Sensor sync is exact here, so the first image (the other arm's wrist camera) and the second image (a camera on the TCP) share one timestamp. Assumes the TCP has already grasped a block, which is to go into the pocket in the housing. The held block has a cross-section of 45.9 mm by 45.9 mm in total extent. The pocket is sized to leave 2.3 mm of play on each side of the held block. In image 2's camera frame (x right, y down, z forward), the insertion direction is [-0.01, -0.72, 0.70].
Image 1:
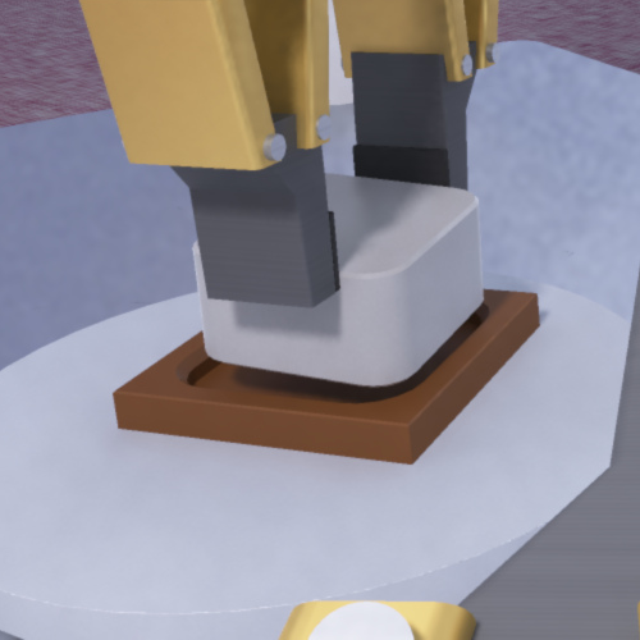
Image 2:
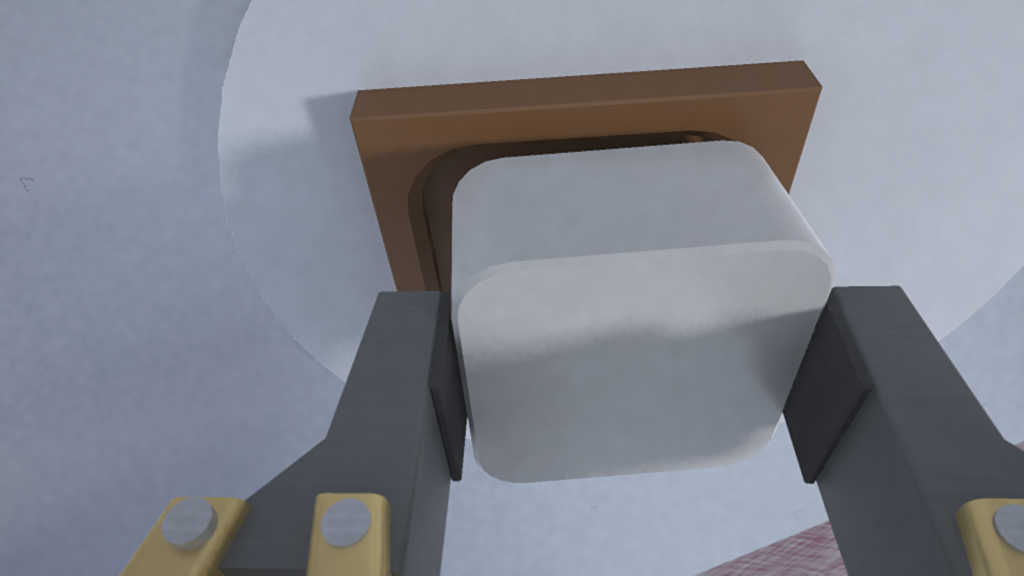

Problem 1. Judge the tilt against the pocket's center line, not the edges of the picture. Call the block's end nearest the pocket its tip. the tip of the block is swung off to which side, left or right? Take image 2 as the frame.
left
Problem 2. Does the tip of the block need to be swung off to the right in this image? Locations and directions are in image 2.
Yes.
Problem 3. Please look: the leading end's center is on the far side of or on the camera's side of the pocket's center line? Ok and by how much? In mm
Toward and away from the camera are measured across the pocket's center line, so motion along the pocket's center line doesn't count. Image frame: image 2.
Camera's side, 4.6 mm
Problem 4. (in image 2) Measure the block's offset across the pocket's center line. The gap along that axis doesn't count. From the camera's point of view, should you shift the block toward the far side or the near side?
The far side
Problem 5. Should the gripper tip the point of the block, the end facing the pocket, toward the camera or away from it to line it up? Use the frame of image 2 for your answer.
Toward the camera
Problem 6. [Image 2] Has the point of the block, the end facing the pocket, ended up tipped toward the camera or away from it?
Away from it
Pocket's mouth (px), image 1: (338, 338)
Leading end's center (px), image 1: (349, 324)
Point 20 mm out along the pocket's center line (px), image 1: (328, 250)
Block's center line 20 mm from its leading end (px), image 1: (341, 236)
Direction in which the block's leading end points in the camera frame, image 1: [0.01, 0.94, 0.34]
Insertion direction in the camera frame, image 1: [0.05, 0.96, 0.28]
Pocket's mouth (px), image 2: (579, 273)
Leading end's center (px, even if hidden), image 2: (603, 272)
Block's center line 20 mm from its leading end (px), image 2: (628, 365)
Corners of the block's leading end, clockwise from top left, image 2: (452, 163), (770, 138), (716, 352), (479, 371)
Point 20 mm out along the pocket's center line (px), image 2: (591, 365)
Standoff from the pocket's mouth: 5.1 mm
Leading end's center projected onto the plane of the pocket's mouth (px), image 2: (600, 250)
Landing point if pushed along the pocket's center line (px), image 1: (352, 347)
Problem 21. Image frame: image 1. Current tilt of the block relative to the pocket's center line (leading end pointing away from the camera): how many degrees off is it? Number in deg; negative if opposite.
4.0
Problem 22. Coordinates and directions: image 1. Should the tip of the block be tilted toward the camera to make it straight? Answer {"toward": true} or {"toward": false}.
{"toward": true}
